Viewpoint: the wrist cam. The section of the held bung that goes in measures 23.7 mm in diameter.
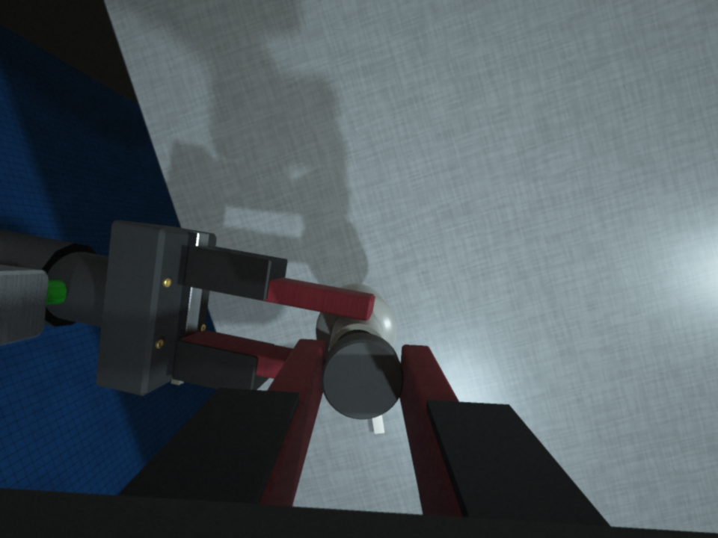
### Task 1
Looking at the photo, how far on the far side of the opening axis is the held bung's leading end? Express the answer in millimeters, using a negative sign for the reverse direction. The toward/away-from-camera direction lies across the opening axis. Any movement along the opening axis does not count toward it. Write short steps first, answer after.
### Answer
Leading end at [360, 353], opening at [357, 352]
Gap along the axis ≈ 5.7 mm
Pushed straight in, it lands at [360, 350]
Its miss has a component of 2.1 px nearer to the camera
Scale that way ≈ 1.91 px/mm
Offset = 2.1 / 1.91 = 1.1 mm
Answer: -1.1

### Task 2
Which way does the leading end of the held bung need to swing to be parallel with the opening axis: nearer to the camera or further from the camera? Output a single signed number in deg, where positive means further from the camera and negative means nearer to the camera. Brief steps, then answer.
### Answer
Leading end at [360, 353]
30 mm back along its center line: [362, 376]
If it were straight, that would be at [362, 376]
The difference has a component of 0.1 px nearer to the camera
At about 2.36 px/mm, that's 0.1 / 2.36 = 0.0 mm
Its tail end leans asin(0.0 / 30) = 0° that way
Answer: 0
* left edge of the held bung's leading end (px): [341, 354]
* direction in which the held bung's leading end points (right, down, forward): [-0.02, -0.10, 0.99]
